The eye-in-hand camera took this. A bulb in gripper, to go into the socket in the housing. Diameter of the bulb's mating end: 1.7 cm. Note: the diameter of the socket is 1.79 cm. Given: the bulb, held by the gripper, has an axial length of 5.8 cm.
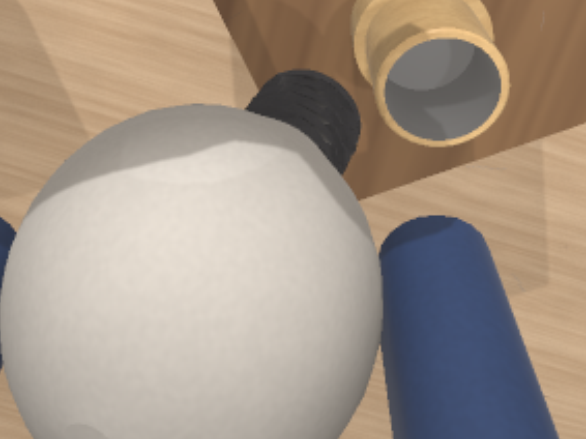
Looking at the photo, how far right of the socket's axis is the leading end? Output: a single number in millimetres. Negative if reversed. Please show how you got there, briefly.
Leading end at [309, 117], socket at [442, 90]
Gap along the axis ≈ 3.8 mm
Pushed straight in, it lands at [308, 104]
Its miss has a component of 133.7 px left
Scale that way ≈ 6.47 px/mm
Offset = 133.7 / 6.47 = 20.7 mm
=> -20.7
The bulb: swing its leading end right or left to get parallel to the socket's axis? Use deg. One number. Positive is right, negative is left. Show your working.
Leading end at [309, 117]
50 mm back along its center line: [141, 374]
If it were straight, that would be at [315, 417]
The difference has a component of 164.3 px left
At about 11.25 px/mm, that's 164.3 / 11.25 = 14.6 mm
Its rear end leans asin(14.6 / 50) = 17° that way, so its leading end points right
=> -17
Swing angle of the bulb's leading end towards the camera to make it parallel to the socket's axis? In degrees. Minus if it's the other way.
6
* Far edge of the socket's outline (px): [450, 139]
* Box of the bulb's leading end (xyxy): [261, 71, 358, 162]
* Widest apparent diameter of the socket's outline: 118 px
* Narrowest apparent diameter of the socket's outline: 101 px
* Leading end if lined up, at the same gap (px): [447, 102]
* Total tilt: 18 degrees
